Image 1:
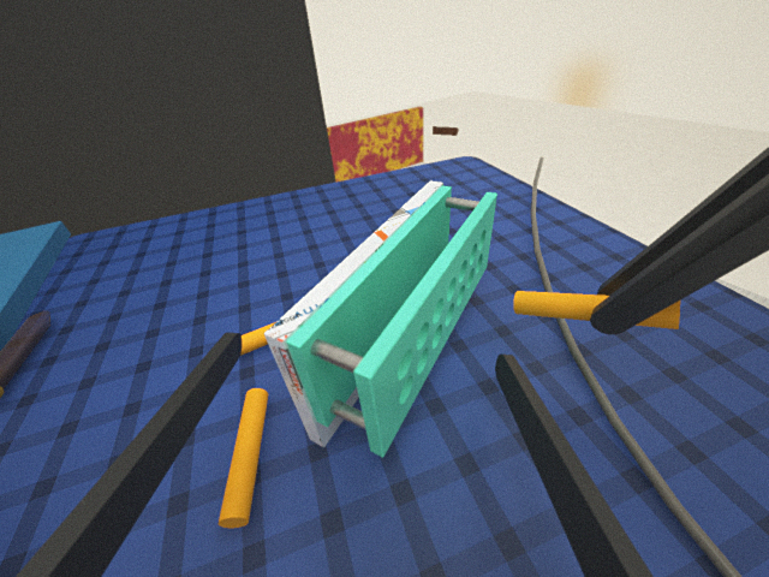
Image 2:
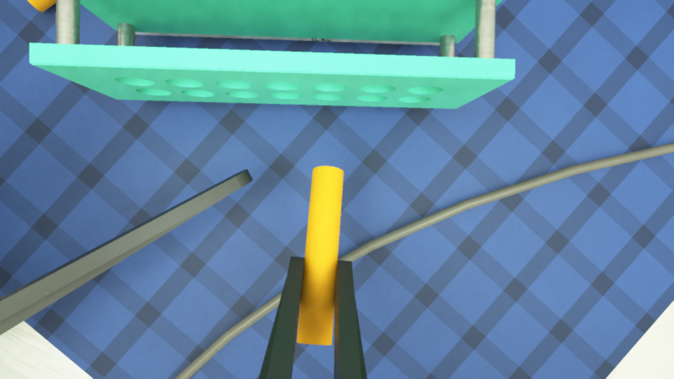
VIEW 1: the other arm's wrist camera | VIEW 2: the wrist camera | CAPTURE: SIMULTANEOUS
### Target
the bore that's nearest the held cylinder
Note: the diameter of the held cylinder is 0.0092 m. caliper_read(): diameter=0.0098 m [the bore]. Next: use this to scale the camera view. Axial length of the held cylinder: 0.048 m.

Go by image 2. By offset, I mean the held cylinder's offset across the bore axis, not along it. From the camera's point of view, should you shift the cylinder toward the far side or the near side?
The far side

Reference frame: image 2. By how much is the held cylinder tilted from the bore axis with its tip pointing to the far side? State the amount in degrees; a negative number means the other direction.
18.0

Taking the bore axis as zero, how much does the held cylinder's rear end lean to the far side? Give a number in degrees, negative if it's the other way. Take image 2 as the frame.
-18.0

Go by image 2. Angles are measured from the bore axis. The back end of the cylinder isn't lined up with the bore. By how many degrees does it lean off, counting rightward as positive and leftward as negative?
-3.4°

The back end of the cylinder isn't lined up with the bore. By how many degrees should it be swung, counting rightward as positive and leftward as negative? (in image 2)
+3.4°
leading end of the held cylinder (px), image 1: (517, 302)
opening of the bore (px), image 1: (460, 295)
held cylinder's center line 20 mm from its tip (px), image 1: (574, 306)
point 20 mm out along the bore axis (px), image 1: (508, 308)
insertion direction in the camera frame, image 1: [-0.87, -0.26, 0.42]
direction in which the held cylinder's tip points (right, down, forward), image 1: [-0.77, -0.05, 0.64]
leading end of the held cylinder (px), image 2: (328, 171)
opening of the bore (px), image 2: (329, 97)
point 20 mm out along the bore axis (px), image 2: (327, 162)
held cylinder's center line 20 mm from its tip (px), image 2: (322, 238)
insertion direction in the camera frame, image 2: [0.02, -1.00, -0.02]
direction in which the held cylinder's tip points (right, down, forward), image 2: [0.07, -0.95, 0.29]
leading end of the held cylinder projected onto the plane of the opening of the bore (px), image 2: (329, 94)
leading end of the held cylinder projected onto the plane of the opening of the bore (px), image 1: (461, 287)

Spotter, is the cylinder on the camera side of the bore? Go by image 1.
Yes
